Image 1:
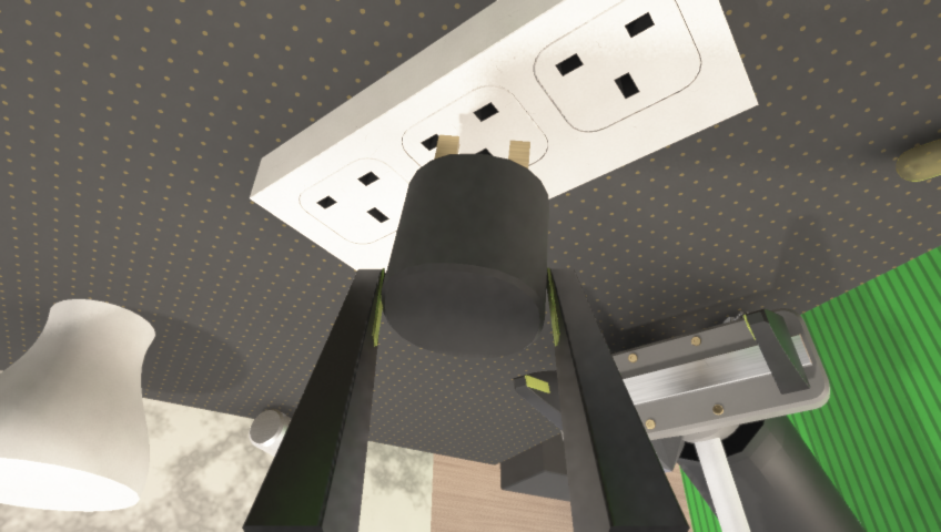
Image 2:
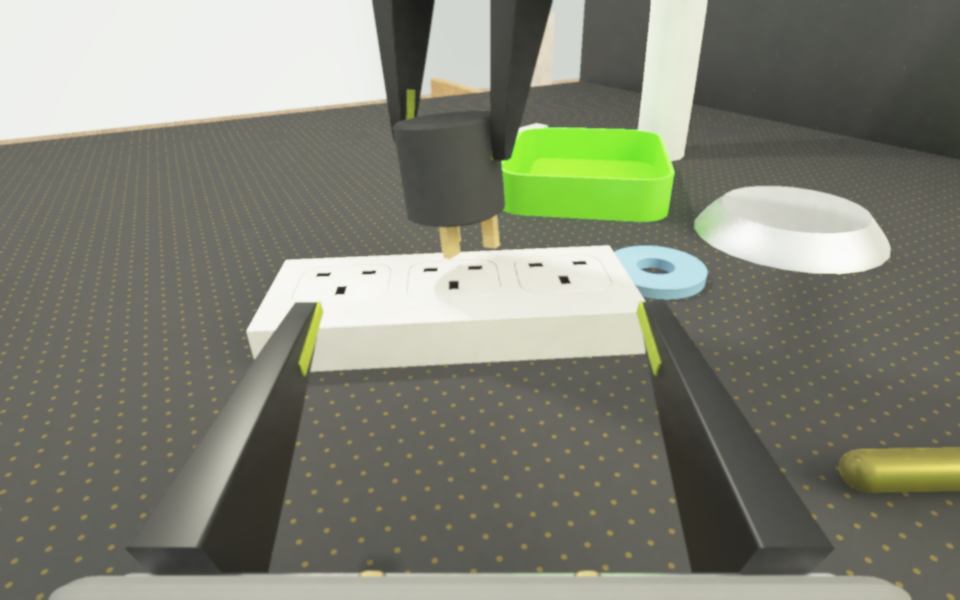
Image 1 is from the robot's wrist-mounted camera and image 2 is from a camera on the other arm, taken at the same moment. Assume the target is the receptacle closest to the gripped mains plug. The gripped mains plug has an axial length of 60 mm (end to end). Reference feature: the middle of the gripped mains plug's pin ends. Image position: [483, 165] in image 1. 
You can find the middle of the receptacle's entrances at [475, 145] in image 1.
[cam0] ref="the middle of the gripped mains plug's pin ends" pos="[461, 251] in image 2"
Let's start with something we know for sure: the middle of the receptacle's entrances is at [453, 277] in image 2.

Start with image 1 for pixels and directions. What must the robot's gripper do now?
Tilt the gripped mains plug's rear end 6° to the right and 2° away from the viewer, pivoting on its tip. Roll it 36° anticlockwise, as seen from its rear end. Shift the gripped mains plug 3 mm to the left and 3 mm away from the viewer. Then slide it straight in.
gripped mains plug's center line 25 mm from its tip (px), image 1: [475, 221]
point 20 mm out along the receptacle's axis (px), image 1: [475, 187]
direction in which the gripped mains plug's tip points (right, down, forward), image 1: [0.12, -0.78, 0.61]
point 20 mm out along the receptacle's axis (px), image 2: [451, 239]
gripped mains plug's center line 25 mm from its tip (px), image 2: [455, 198]
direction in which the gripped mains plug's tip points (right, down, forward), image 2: [0.10, 0.90, 0.42]
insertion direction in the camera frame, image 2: [0.02, 0.87, 0.50]
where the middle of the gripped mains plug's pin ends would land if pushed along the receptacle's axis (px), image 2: [462, 276]
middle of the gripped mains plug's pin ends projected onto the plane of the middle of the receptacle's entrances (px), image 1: [483, 137]
